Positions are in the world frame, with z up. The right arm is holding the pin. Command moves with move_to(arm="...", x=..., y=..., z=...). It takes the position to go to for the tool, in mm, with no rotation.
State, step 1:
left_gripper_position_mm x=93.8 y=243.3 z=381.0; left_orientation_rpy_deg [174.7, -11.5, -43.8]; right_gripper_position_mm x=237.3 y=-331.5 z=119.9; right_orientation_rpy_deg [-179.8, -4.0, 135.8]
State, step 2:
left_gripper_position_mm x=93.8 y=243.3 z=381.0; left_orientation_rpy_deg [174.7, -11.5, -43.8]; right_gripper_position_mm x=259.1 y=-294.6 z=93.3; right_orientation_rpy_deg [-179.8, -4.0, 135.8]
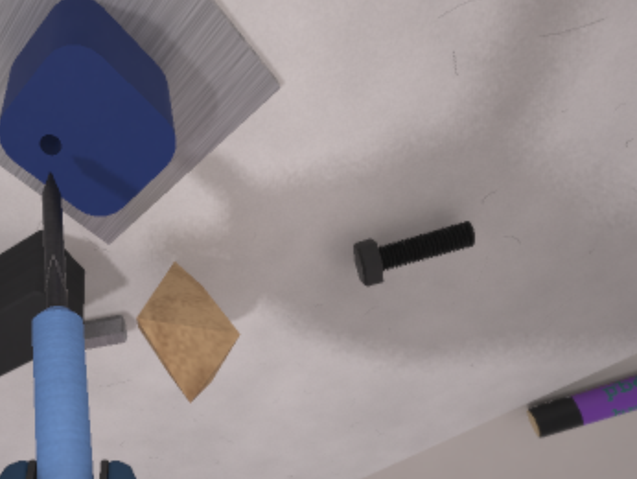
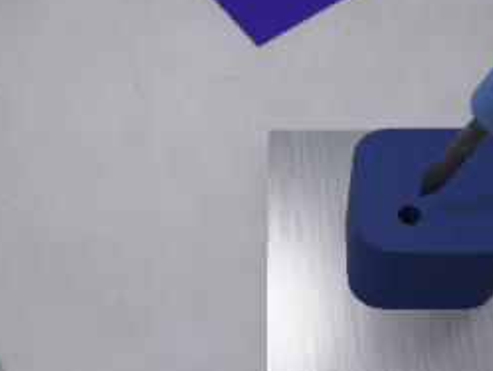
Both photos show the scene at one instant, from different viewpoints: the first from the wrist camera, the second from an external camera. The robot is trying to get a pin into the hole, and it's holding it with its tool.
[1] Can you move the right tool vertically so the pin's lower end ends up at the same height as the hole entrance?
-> move_to(arm="right", x=259.1, y=-294.6, z=85.2)

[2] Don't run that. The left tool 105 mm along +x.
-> move_to(arm="left", x=198.8, y=243.3, z=381.0)

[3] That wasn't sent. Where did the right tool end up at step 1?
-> x=237.3 y=-331.5 z=119.9

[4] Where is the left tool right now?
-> x=93.8 y=243.3 z=381.0
